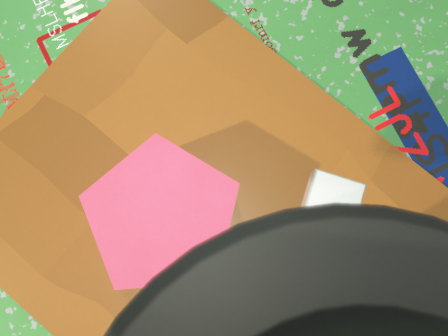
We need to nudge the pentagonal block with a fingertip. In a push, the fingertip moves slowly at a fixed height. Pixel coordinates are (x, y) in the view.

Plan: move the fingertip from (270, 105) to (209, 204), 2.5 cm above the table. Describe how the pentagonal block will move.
It slides, and turns clockwise by about 15° (seen from above).
